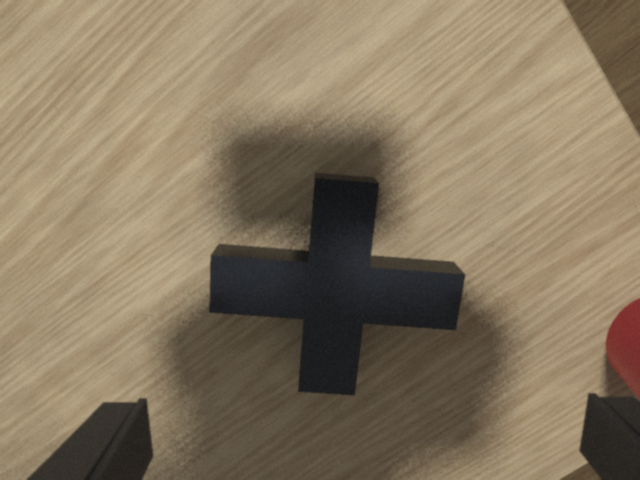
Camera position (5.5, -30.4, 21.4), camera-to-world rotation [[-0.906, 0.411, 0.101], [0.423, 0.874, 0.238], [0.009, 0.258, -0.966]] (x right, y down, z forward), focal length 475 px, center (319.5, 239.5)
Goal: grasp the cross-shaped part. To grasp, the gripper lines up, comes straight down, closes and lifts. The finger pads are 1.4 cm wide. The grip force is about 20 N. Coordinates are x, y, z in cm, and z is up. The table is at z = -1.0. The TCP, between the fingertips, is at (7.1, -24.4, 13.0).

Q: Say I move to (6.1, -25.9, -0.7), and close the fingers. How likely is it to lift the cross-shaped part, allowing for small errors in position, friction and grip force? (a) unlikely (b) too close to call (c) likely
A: c

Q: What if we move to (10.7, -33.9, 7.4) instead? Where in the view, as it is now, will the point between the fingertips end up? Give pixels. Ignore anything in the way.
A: (93, 76)

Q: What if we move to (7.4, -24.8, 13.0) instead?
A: (345, 413)

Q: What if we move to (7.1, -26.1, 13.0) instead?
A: (333, 358)
